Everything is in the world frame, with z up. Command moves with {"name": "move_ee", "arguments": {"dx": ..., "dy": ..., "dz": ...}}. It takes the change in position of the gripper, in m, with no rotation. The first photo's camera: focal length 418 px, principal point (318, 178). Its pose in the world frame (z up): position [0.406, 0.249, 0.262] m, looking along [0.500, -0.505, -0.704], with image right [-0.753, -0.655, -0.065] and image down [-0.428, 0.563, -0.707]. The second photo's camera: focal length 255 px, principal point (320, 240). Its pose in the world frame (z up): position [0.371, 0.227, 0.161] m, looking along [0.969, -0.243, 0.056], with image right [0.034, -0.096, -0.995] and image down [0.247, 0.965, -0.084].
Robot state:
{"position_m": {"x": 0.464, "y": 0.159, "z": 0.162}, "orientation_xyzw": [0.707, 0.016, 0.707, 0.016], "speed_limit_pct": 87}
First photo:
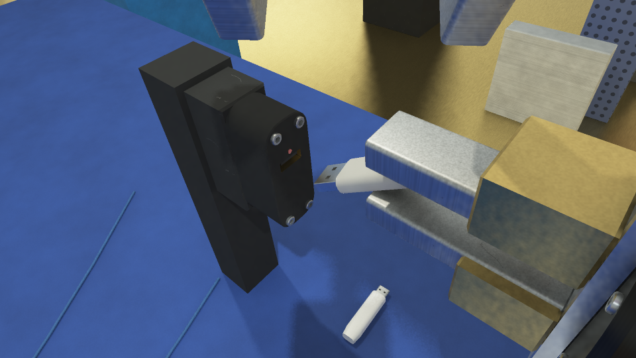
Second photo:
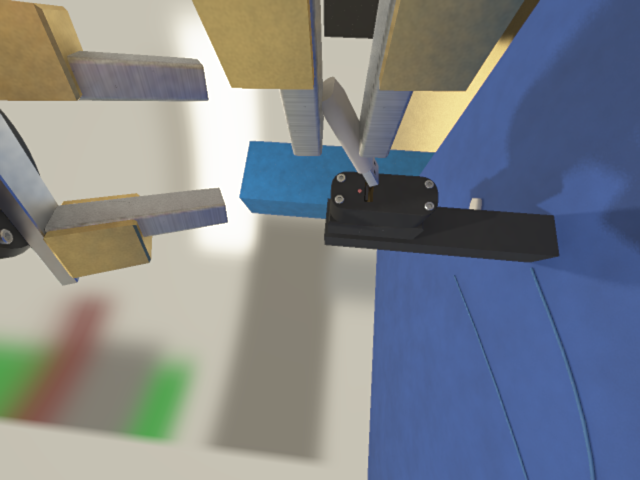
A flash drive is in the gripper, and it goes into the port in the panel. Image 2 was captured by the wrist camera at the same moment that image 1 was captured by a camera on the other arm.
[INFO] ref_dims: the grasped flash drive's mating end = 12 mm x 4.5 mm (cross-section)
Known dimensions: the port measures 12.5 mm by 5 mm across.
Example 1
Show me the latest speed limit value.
87%
